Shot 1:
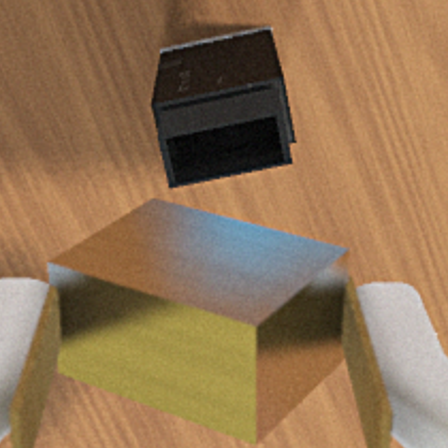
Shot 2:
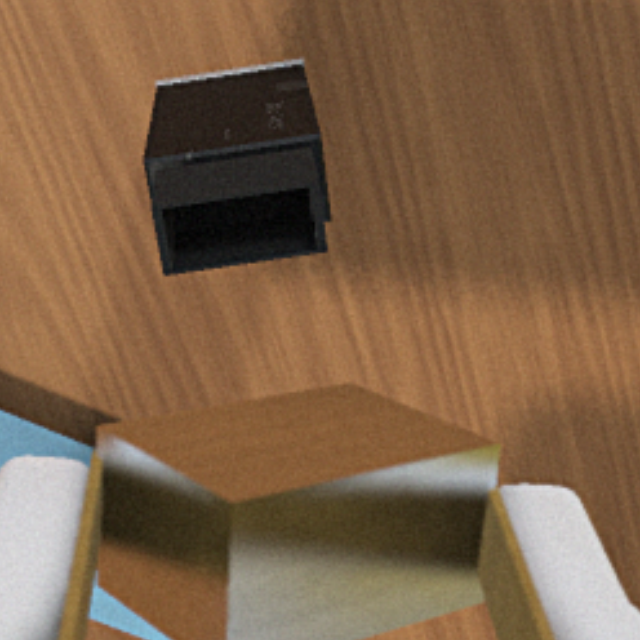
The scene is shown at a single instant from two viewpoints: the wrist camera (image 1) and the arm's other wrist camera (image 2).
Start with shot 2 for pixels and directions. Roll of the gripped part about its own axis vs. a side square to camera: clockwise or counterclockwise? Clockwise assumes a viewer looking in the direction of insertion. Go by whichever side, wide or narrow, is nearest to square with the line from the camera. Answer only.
Counterclockwise
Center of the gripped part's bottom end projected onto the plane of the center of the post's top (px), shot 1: (236, 133)
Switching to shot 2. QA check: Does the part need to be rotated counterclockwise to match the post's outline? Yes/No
Yes
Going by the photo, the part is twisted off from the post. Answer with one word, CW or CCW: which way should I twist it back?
CCW
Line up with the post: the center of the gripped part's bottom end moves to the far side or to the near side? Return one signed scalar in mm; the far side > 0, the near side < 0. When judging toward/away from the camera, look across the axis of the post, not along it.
-2.7
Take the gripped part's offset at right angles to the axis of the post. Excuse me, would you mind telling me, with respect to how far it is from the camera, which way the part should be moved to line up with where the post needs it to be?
Nearer the camera
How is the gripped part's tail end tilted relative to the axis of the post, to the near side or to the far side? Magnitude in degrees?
4.3 deg to the near side
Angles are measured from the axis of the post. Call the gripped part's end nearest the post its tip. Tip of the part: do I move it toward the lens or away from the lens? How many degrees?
Toward the lens, 4.3°
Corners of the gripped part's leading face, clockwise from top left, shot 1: (154, 196), (350, 247), (346, 358), (159, 300)
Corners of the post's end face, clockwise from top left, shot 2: (150, 206), (319, 181), (328, 252), (163, 276)
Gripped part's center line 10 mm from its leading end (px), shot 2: (296, 517)
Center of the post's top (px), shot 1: (225, 150)
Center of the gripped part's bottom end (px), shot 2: (226, 479)
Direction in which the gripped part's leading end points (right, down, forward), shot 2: [-0.59, -0.32, 0.74]
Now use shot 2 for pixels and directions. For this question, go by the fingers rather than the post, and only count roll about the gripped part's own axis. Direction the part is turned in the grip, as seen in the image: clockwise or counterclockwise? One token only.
counterclockwise
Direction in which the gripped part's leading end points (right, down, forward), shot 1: [0.55, -0.43, 0.71]
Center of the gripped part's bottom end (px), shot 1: (248, 276)
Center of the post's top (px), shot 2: (240, 229)
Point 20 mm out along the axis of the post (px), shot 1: (227, 187)
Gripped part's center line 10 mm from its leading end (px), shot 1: (199, 313)
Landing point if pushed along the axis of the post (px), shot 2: (224, 250)
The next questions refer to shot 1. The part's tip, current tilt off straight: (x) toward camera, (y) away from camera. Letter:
x
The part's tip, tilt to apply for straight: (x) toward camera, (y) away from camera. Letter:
y
